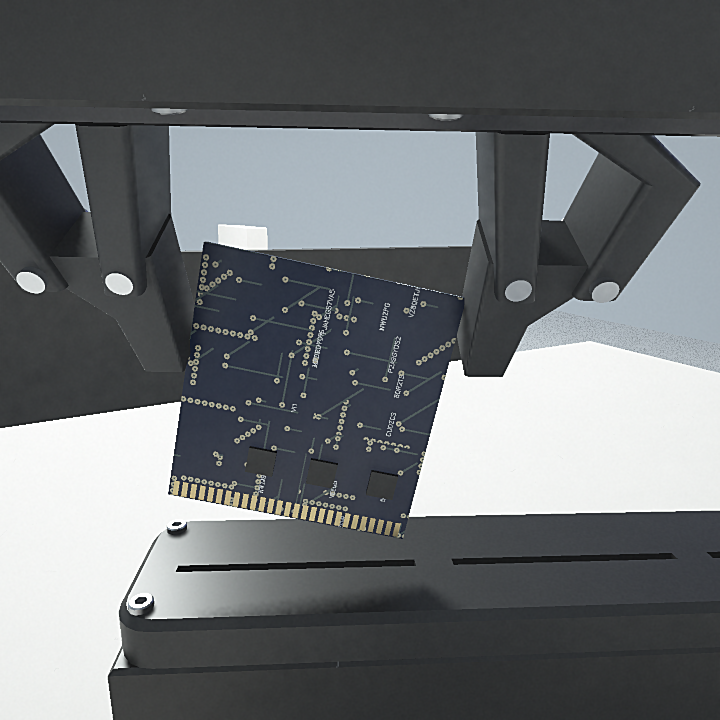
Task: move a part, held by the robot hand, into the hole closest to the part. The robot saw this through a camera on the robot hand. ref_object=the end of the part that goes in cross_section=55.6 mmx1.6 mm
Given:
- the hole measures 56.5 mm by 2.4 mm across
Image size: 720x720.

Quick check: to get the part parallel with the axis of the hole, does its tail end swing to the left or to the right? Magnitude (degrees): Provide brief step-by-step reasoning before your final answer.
Leading end at (287, 515)
50 mm back along its center line: (329, 309)
If it were straight, that would be at (282, 304)
The difference has a component of 46.1 px to the right
At about 4.75 px/mm, that's 46.1 / 4.75 = 9.7 mm
Its tail end leans asin(9.7 / 50) = 11° that way, so its leading end points to the left
So: 11° left
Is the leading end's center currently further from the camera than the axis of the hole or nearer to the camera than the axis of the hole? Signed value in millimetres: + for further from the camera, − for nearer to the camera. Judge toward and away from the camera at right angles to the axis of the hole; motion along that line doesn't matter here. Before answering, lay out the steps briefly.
Leading end at (287, 515), hole at (297, 565)
Gap along the axis ≈ 12.5 mm
Pushed straight in, it lands at (288, 561)
Its miss has a component of 4.7 px further from the camera
Scale that way ≈ 2.62 px/mm
Offset = 4.7 / 2.62 = 1.8 mm
So: 1.8
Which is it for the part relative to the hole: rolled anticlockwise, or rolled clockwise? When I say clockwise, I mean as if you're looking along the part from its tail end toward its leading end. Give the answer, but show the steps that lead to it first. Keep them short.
Across its leading end, its midline runs from (172, 494) to (399, 536)
Matched to the hole, that would run from (170, 497) to (398, 532)
So it's rolled about 4° clockwise
So: clockwise
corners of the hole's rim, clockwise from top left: (178, 565), (414, 559), (416, 565), (175, 572)
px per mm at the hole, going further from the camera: 2.6
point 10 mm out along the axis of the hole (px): (297, 528)
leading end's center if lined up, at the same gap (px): (297, 519)
